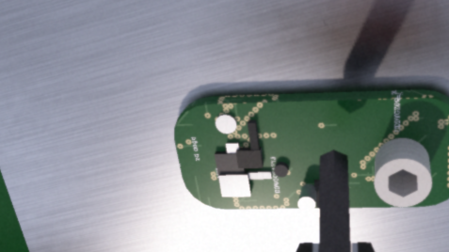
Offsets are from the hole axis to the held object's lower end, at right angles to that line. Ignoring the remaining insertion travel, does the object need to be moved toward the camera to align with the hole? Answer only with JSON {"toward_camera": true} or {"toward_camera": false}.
{"toward_camera": false}

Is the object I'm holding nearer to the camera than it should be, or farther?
It's nearer than it should be.

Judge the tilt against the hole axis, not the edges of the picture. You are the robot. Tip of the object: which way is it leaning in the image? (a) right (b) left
b

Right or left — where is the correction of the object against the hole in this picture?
Right

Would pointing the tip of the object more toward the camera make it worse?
Yes

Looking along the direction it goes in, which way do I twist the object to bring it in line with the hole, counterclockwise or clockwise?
Twist it 4° counterclockwise.

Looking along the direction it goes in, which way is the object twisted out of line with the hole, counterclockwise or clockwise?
It's twisted 4° clockwise out of line.

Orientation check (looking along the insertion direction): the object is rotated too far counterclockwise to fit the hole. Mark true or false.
False
